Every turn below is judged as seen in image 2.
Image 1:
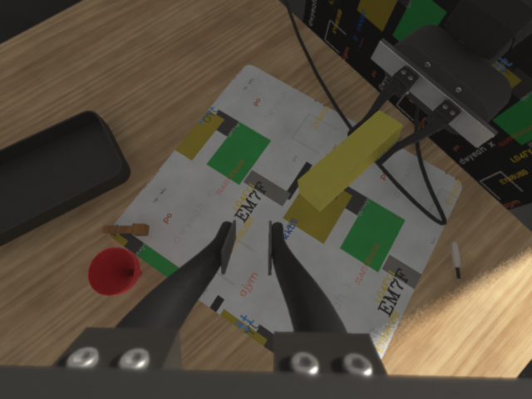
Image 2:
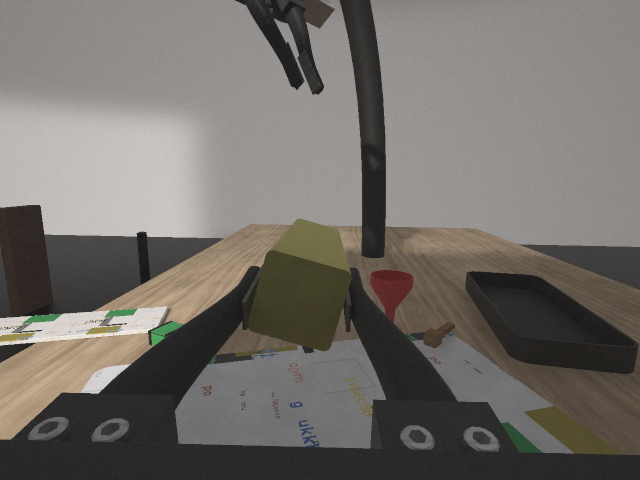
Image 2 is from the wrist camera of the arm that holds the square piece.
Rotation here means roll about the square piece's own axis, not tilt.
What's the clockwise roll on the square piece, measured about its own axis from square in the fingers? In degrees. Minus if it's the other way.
+15
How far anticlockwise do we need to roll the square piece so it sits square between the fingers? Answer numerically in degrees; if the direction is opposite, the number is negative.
+15
